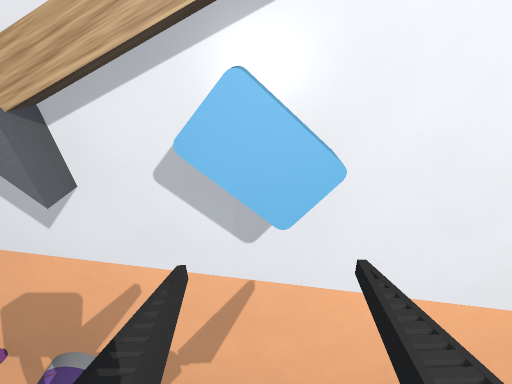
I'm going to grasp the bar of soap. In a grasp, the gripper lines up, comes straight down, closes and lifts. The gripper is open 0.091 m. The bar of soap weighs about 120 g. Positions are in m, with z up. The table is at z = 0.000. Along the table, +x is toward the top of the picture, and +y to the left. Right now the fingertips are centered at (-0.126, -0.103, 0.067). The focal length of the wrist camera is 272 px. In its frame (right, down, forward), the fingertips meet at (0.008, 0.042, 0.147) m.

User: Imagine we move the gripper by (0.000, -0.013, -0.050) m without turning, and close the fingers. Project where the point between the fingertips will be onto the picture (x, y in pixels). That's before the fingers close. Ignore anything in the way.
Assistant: (286, 219)

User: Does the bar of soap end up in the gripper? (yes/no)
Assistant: no

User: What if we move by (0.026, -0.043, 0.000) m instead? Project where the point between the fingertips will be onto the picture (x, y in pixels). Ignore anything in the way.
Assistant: (358, 230)

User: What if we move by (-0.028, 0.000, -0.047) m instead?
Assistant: (266, 252)
